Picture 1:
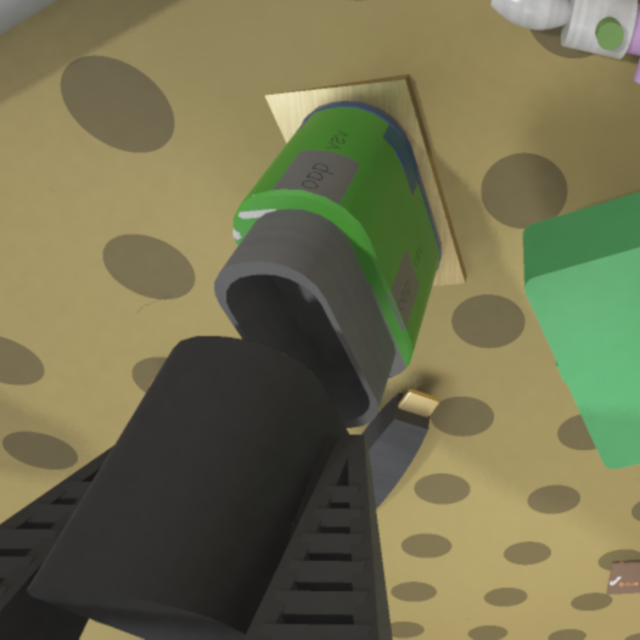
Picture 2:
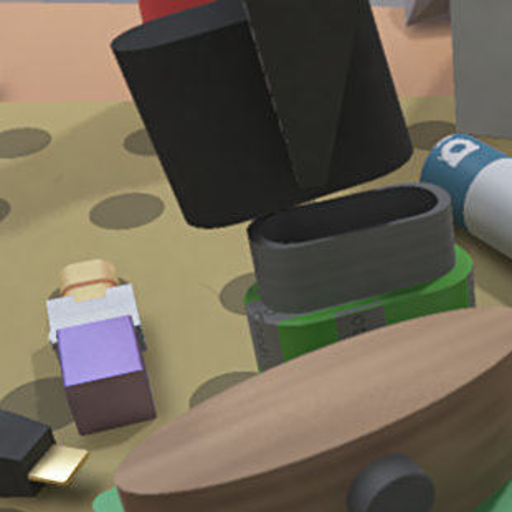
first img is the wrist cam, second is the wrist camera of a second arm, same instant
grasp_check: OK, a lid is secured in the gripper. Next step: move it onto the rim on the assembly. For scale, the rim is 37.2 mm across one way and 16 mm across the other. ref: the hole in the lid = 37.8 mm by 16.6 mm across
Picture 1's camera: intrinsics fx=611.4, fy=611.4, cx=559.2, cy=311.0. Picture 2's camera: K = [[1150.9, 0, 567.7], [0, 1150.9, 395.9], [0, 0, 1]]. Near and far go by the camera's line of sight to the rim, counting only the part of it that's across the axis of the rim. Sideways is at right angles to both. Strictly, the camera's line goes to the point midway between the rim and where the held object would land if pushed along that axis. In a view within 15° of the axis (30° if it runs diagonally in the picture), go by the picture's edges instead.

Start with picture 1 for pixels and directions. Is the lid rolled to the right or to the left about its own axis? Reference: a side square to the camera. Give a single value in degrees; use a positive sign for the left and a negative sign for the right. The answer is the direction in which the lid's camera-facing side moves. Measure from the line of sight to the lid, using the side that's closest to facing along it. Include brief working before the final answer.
Across its leading end, its midline runs from [215, 407] to [343, 420]
Square to the camera, that would run from [209, 391] to [343, 434]
So it's rolled about 29° to the left
=> 29
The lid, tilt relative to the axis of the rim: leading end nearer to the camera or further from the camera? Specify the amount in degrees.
10° nearer
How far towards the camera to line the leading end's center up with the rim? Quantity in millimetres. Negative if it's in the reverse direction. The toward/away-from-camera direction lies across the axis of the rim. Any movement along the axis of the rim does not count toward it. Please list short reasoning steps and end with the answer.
Picture 1: leading end at [278, 413], rim at [303, 356]
Picture 2: leading end at [300, 182], rim at [350, 213]
Let g be the gap along the axis, d the offset away from picture 1's camera, and s the offset to the right in picture 1
s ≈ 0.3 mm
In picture 1 it looks 9.6 mm out along the axis: 0.78 g + 0.62 d = 9.6
In picture 2 it looks -7.9 mm across the axis (right is positive): -0.92 d - 0.4 s = -7.9
Solving: g = 5.6 mm, d = 8.5 mm
=> 8.5
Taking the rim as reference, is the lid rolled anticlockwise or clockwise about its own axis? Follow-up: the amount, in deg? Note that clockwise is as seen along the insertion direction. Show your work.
Across its leading end, its midline runs from [215, 407] to [343, 420]
Matched to the rim, that would run from [219, 411] to [340, 415]
So it's rolled about 8° clockwise
=> 8° clockwise
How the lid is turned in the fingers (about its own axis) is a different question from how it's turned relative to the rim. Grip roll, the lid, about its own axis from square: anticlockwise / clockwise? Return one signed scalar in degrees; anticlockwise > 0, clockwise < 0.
1
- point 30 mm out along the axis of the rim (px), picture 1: [218, 537]
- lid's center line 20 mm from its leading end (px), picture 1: [222, 542]
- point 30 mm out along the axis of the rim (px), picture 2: [326, 48]
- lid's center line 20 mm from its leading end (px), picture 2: [261, 75]
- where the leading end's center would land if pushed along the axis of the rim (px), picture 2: [305, 211]
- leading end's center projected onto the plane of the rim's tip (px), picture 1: [291, 386]
